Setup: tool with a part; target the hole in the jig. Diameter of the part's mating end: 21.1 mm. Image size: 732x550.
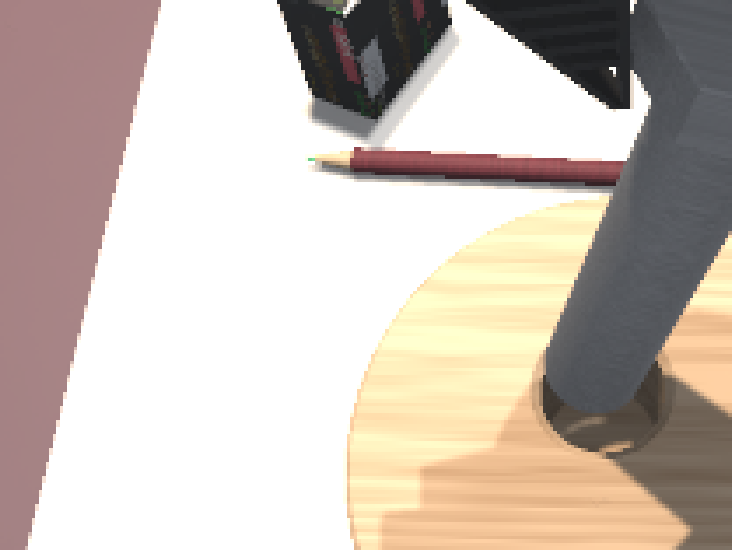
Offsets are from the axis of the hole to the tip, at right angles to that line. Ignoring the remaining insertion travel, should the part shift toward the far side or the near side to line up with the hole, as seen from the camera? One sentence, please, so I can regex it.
It should shift toward the near side.
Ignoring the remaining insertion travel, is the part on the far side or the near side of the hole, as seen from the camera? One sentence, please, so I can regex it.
It is on the far side.
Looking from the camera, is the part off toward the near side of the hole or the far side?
Far side
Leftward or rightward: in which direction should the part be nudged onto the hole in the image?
Rightward
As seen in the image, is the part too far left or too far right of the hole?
Too far left
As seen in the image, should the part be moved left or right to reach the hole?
Right
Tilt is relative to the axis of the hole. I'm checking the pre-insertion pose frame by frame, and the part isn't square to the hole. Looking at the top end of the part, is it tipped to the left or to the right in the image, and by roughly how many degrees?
To the right, about 14°
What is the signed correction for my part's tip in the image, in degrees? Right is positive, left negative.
14°
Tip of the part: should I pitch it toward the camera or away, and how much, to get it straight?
Away, 5°
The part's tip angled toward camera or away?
toward
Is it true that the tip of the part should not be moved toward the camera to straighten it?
Yes
